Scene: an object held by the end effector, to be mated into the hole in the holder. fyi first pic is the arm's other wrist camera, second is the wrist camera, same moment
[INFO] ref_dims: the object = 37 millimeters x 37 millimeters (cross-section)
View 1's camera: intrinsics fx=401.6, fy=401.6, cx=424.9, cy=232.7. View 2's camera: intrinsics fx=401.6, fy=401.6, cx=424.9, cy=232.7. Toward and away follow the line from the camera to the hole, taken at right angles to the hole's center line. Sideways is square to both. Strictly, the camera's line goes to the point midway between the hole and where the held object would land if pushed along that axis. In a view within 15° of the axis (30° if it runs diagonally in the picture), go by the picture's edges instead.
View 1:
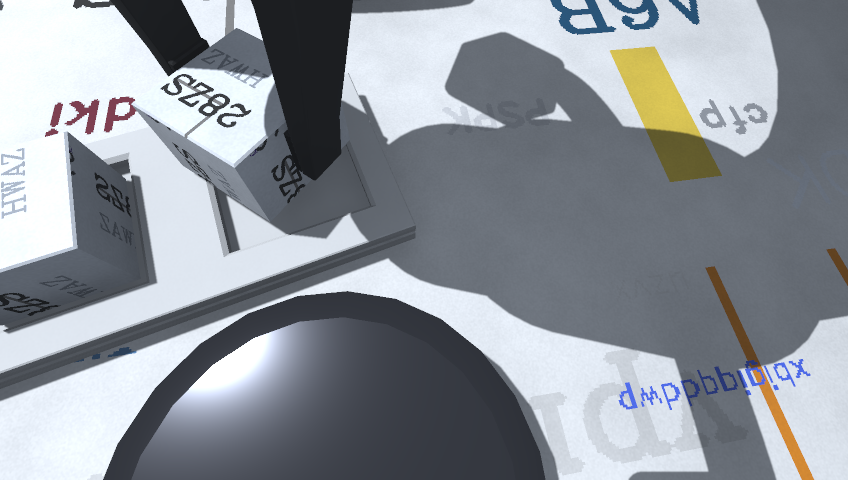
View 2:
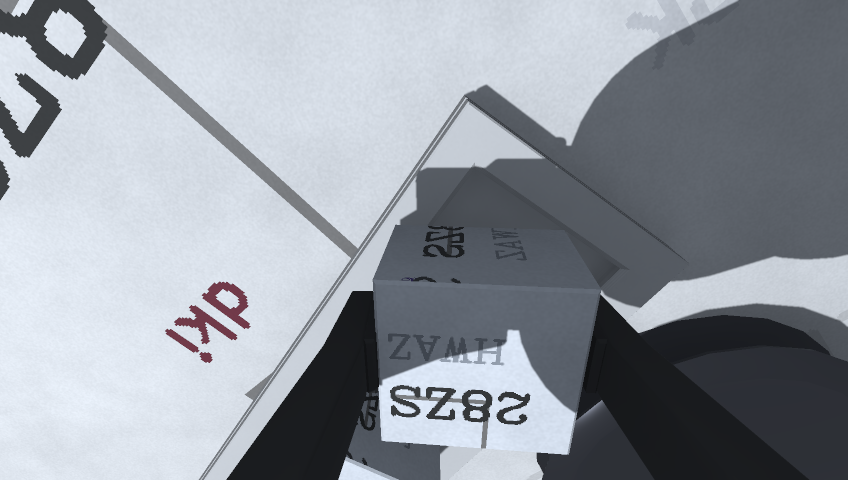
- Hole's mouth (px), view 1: [282, 168]
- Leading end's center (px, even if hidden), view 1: [268, 153]
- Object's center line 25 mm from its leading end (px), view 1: [237, 91]
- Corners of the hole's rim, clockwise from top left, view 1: [199, 135], [328, 99], [370, 203], [227, 251]
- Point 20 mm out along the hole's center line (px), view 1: [262, 129]
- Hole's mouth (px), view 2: [492, 291]
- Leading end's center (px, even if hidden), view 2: [474, 298]
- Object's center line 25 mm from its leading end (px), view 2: [478, 371]
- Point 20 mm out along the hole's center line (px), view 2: [507, 346]
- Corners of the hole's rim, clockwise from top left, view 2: [476, 170], [622, 271], [505, 383], [369, 310]
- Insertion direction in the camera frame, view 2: [0.01, -0.43, 0.90]
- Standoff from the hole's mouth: 4 mm
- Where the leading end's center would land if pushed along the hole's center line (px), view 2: [472, 289]
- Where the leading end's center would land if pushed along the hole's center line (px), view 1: [272, 160]

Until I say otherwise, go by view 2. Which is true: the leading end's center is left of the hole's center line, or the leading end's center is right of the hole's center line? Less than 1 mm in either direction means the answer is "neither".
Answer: Left

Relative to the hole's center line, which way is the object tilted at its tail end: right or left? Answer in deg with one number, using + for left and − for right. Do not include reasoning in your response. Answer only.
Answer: 4

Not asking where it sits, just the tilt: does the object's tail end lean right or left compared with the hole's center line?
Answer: Left

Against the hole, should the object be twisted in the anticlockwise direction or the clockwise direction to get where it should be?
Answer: clockwise

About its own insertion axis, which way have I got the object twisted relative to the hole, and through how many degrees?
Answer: Counterclockwise, through 34 degrees.

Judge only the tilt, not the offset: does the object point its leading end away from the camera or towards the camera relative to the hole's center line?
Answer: Away

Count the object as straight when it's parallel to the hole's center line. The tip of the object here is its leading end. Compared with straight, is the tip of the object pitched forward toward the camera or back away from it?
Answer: The tip is pitched back away from the camera.

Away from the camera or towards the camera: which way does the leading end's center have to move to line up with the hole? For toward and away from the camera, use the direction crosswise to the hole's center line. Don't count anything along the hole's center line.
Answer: Away

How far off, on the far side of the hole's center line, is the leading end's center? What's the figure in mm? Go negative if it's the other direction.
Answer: -2
